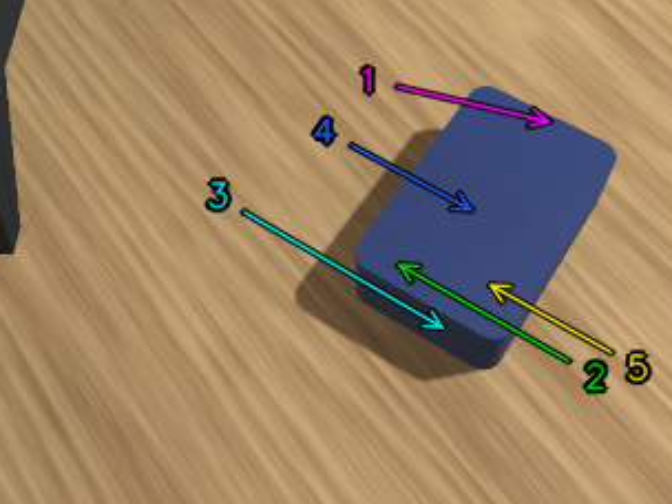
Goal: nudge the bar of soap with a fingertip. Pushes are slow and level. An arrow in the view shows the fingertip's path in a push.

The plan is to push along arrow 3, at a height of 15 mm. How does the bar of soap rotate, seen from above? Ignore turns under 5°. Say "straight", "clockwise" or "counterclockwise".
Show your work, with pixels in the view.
The push goes from (243, 212) to (442, 327).
In the view, it goes mostly right.
The center of mass is at (484, 222).
The push's line passes below the center of mass.
Pushing right, below the center of mass, turns it counterclockwise.
Answer: counterclockwise
